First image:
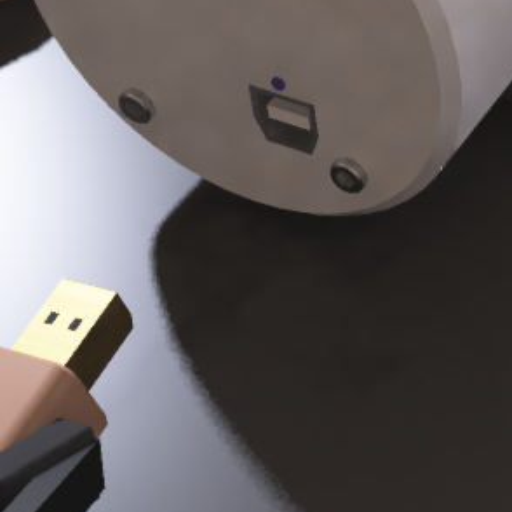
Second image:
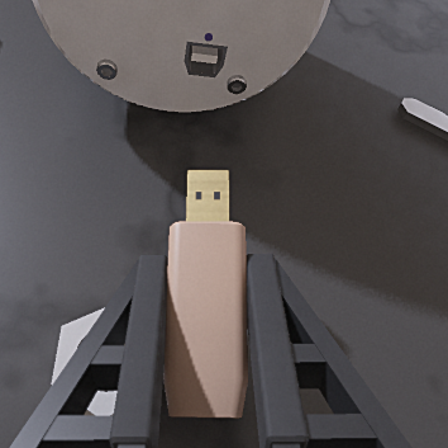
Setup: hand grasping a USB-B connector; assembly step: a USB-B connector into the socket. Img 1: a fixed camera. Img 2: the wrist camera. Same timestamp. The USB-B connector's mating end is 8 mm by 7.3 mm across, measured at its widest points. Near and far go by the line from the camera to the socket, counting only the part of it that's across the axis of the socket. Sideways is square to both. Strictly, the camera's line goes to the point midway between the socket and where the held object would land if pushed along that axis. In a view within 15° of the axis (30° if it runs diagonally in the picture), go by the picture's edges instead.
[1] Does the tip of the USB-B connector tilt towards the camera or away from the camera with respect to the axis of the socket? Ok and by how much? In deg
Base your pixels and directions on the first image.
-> Towards, 8 deg
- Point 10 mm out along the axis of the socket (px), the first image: (244, 166)
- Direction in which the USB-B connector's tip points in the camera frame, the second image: [0.02, -0.94, 0.33]
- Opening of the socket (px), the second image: (204, 60)

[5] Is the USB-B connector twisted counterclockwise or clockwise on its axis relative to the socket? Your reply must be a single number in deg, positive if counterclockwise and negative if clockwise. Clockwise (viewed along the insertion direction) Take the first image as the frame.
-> +9

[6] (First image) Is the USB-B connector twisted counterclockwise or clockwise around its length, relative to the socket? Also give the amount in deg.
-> Counterclockwise, 9 deg

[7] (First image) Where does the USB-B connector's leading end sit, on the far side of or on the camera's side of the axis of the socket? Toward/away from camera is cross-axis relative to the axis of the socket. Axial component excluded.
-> Camera's side

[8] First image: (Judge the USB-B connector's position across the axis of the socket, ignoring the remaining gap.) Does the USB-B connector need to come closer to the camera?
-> No.
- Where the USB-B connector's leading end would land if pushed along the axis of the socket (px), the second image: (206, 50)
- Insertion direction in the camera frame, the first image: [0.39, -0.65, 0.65]
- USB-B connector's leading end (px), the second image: (208, 178)
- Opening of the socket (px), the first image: (285, 121)
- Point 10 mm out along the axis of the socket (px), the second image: (204, 88)
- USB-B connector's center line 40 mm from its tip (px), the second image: (205, 382)
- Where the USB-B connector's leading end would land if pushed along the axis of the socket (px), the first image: (282, 105)
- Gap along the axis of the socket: 4.00 cm

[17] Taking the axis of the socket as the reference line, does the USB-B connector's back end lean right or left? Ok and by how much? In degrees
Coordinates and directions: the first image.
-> Right, 6 deg

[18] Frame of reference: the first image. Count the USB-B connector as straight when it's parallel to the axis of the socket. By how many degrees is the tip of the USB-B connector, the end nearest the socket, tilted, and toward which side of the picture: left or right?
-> 6° to the left
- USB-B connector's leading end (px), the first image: (103, 302)
